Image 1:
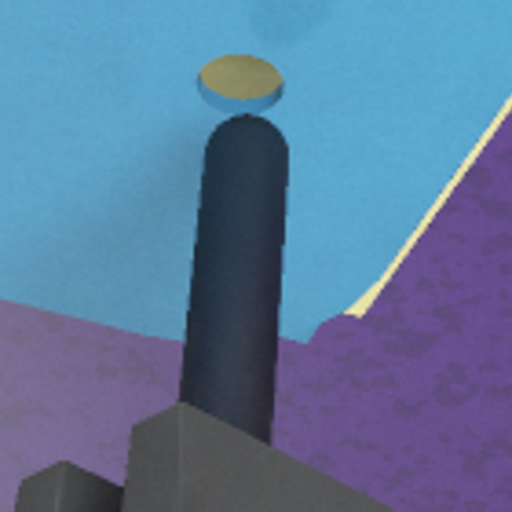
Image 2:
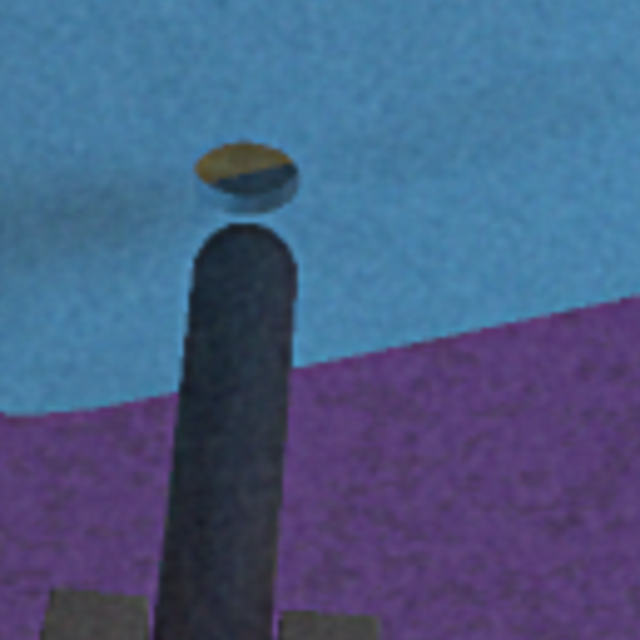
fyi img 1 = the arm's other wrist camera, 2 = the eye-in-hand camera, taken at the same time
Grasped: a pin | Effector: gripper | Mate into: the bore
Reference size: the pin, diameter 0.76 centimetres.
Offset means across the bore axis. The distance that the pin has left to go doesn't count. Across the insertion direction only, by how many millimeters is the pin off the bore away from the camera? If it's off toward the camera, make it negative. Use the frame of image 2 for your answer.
+1.2 mm
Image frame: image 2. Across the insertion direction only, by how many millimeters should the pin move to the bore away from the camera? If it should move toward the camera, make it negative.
-1.2 mm
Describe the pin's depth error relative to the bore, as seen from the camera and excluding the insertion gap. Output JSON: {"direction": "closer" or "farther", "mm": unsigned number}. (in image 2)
{"direction": "farther", "mm": 1.2}
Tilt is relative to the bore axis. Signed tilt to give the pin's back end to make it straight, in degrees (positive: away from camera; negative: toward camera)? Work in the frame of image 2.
-2°
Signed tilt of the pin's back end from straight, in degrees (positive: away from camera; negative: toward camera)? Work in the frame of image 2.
+2°
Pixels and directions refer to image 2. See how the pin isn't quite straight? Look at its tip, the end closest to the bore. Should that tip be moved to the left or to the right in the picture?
Left
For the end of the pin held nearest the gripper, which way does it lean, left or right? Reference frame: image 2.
left
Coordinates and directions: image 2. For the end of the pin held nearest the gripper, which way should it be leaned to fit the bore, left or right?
right
